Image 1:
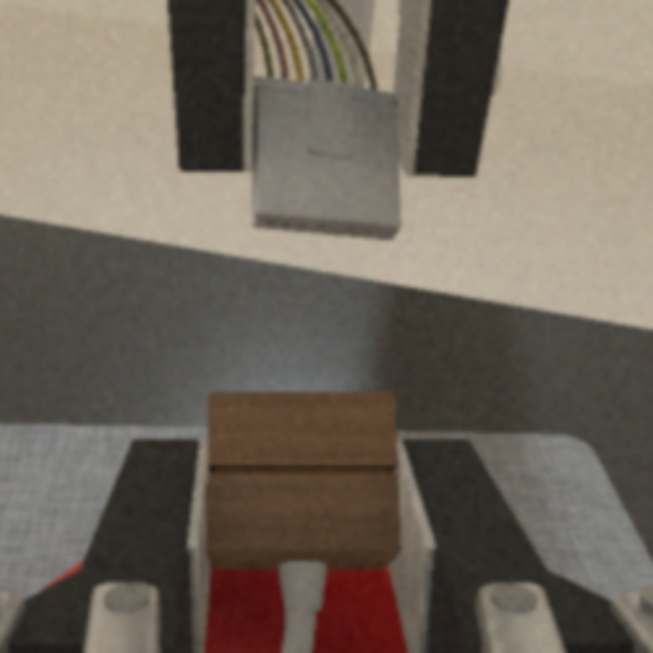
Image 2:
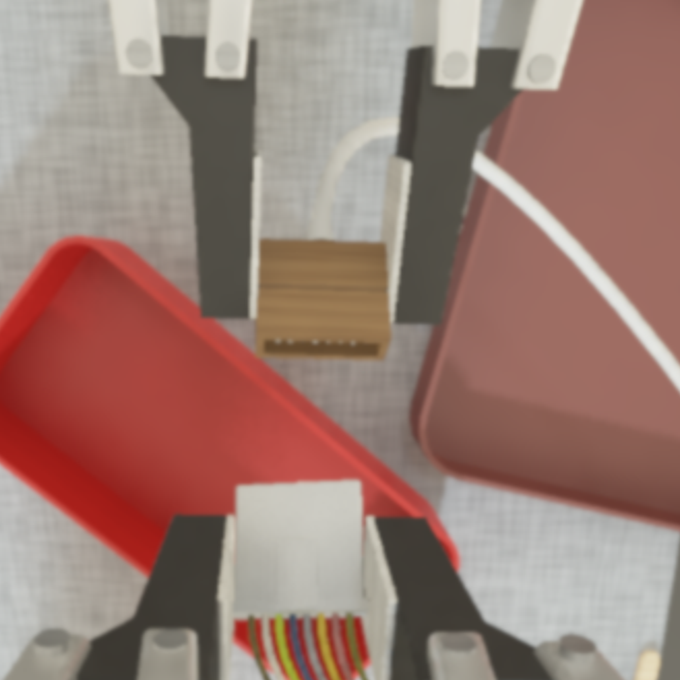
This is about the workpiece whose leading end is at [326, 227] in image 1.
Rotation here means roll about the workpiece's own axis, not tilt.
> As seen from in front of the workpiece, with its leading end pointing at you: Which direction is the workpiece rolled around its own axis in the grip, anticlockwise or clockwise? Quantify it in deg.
clockwise, 9°
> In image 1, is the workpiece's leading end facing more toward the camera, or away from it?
toward
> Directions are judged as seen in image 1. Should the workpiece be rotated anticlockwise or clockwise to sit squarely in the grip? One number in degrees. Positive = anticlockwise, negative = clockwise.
9
